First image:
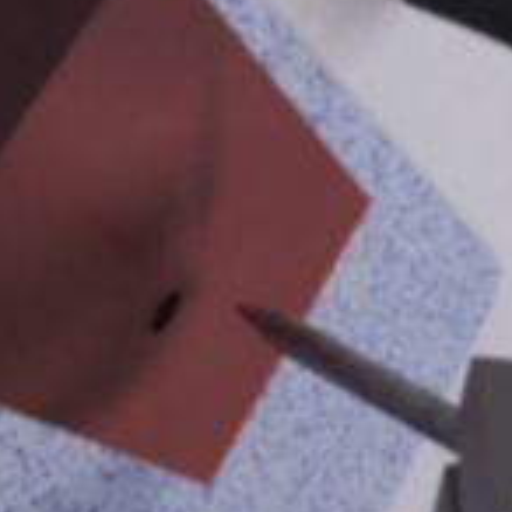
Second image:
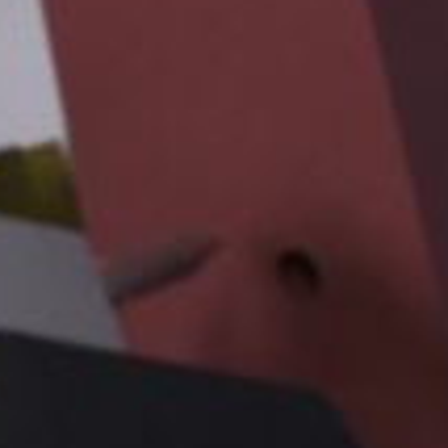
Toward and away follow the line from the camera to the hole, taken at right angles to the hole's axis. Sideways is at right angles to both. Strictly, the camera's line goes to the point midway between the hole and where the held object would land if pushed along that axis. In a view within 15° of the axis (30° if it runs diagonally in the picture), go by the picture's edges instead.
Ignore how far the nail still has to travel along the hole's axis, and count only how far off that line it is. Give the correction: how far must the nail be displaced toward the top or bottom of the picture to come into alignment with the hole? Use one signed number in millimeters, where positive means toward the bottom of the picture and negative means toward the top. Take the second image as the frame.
+4.4 mm

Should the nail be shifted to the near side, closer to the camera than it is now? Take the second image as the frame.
Yes

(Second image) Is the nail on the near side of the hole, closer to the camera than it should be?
No

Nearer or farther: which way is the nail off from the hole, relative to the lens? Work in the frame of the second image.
Farther
